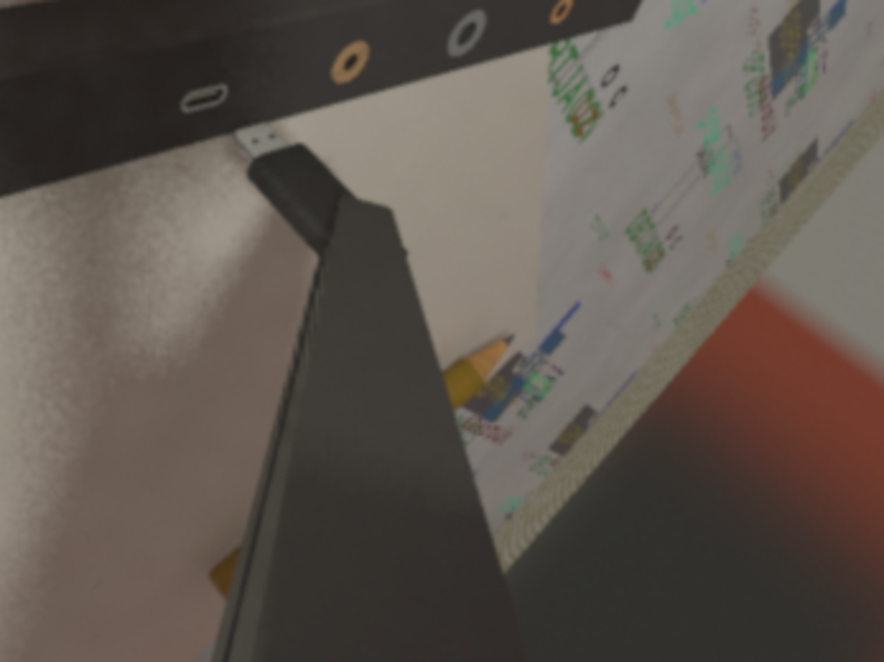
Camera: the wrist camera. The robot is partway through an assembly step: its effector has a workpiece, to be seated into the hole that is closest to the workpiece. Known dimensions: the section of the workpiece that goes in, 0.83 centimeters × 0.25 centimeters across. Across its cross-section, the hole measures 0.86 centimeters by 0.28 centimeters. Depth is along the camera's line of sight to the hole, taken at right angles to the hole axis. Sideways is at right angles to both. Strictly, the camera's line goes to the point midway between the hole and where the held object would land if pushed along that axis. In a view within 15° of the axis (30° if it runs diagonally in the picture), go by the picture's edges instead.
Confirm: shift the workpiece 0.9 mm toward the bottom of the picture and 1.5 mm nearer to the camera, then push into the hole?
No. Tilt the workpiece's rear end 4° toward the top of the picture and 4° nearer to the camera, pivoting on its tip. Then make that move, and slide it straight in.

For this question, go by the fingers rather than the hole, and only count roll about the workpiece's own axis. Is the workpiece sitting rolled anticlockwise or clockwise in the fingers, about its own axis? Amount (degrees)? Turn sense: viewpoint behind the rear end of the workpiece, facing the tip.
0°

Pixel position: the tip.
(249, 131)

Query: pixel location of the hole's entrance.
(204, 98)

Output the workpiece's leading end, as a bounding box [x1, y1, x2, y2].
[229, 122, 268, 140]

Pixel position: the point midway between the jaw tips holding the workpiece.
(354, 227)

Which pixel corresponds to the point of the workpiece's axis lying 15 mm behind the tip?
(305, 191)

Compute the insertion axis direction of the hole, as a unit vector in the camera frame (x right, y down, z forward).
[-0.64, -0.55, 0.53]

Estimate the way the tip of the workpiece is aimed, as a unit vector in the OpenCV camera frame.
[-0.61, -0.63, 0.48]

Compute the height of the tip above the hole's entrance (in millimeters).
10.1 mm

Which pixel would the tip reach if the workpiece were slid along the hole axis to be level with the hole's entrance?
(212, 97)
